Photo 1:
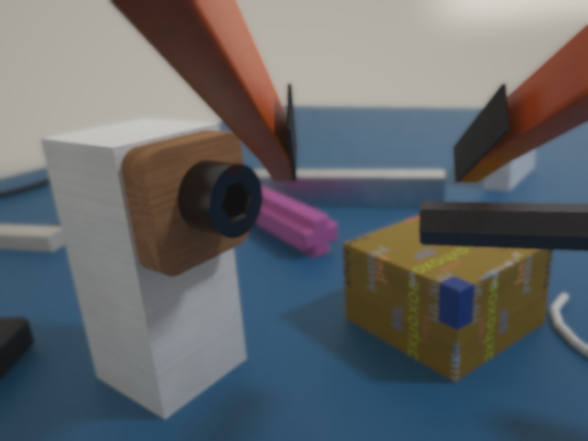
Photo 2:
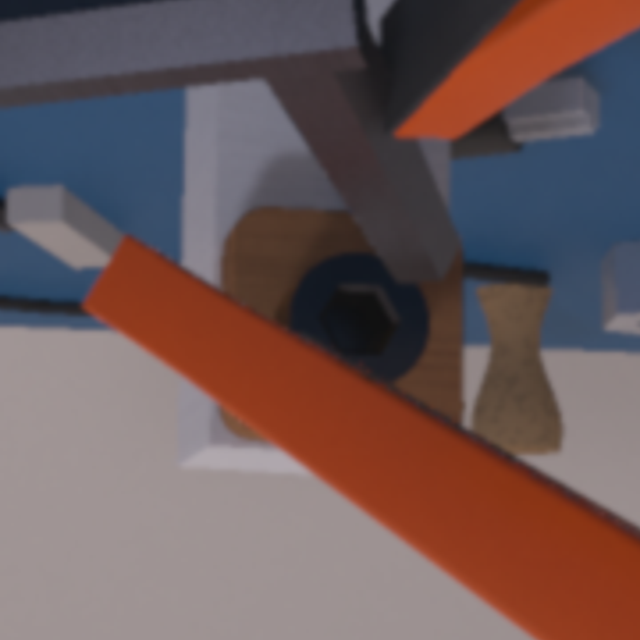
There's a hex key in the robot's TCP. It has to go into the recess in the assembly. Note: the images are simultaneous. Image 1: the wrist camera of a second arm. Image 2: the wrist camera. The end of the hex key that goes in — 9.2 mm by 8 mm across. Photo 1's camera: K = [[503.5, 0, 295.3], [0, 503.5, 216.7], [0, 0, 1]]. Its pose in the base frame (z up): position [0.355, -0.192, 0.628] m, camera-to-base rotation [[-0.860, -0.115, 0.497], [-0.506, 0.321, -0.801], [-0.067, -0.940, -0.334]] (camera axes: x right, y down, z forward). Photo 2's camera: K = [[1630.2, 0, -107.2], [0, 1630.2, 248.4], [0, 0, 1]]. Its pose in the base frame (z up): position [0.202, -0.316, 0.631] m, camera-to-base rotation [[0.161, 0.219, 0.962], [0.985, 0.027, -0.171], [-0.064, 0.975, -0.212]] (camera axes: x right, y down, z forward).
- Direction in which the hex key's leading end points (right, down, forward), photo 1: [-0.96, -0.02, 0.29]
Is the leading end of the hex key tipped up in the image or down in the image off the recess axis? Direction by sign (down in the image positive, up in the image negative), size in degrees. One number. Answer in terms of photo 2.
1
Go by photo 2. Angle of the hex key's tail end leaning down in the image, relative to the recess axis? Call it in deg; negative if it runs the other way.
-1
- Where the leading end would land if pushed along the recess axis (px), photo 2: [321, 321]
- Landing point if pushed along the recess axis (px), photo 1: [251, 193]
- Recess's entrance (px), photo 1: [237, 201]
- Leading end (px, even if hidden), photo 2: [418, 247]
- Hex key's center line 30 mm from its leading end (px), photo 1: [580, 227]
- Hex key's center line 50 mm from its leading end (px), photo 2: [350, 121]
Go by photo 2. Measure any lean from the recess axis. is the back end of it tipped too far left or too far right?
left
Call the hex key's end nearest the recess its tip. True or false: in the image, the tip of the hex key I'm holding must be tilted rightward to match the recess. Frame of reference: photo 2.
False
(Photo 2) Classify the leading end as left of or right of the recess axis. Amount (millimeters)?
Left, 5.3 mm
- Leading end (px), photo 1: [420, 223]
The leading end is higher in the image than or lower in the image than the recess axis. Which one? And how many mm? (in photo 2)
Lower, 0.3 mm
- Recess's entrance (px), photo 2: [359, 319]
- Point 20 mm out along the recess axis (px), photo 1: [298, 213]
